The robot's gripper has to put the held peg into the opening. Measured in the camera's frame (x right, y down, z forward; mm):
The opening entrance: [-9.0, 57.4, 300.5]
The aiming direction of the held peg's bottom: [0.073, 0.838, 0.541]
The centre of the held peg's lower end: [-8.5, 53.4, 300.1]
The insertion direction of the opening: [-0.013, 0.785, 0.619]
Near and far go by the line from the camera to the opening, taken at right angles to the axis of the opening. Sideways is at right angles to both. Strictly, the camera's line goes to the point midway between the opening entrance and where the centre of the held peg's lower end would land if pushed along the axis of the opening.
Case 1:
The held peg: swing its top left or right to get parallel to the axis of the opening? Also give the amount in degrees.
right, 5°
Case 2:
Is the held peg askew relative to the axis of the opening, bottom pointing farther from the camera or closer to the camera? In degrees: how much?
closer, 6°
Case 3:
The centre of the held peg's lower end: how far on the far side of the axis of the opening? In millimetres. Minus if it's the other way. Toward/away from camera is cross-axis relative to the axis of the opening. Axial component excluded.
2.1
